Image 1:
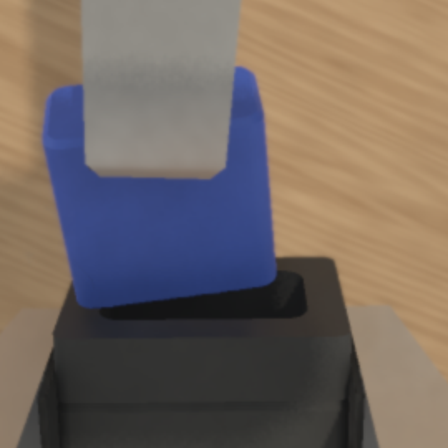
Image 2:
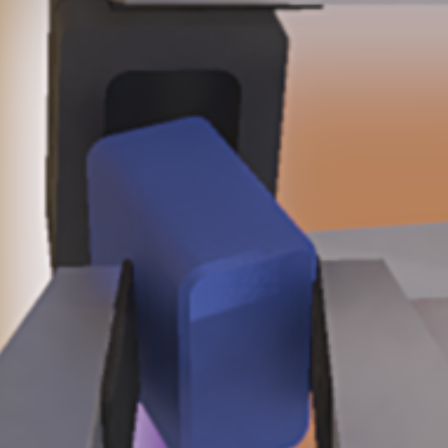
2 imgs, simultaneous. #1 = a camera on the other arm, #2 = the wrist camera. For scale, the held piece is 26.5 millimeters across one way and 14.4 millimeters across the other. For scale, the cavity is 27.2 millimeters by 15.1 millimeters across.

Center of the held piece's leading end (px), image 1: (175, 266)
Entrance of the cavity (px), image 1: (204, 294)
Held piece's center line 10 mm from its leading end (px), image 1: (167, 207)
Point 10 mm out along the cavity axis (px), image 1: (203, 224)
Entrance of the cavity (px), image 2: (169, 180)
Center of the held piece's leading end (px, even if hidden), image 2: (149, 225)
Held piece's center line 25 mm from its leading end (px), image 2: (246, 360)
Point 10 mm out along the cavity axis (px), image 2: (181, 224)
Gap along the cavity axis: 2.9 mm
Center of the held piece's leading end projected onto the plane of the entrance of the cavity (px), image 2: (146, 212)
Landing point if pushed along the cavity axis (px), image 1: (176, 286)

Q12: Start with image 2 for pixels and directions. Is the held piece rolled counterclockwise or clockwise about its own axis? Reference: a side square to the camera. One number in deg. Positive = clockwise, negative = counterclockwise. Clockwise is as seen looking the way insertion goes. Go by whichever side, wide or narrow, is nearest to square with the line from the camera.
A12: 27

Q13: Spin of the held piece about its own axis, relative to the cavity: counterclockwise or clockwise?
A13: Counterclockwise

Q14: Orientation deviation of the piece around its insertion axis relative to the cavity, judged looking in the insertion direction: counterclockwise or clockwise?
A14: counterclockwise

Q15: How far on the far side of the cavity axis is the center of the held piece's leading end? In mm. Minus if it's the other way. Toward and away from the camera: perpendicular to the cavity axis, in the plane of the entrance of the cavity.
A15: 3.2

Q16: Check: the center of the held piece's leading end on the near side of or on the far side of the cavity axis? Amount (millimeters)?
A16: Far side, 3.2 mm

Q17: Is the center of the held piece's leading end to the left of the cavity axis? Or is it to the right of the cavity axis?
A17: Left

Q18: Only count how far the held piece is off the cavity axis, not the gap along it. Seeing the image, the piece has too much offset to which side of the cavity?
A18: The left

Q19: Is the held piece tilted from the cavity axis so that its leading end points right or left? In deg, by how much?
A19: Left, 14°

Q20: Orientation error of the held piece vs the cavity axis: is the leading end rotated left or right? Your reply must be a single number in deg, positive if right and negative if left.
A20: -14

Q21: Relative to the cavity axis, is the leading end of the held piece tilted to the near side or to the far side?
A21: Near side

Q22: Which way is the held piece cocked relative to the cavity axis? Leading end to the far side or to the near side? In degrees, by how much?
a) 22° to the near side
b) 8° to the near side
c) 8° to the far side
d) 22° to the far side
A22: b

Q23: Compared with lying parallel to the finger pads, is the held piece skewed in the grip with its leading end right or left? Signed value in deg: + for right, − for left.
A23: -25

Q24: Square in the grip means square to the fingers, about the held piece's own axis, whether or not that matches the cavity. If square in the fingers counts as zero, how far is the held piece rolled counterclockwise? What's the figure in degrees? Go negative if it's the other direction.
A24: -2

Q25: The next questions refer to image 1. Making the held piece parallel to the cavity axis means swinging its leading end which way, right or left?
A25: Left

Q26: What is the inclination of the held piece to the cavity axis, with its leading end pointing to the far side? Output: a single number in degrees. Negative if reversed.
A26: 16
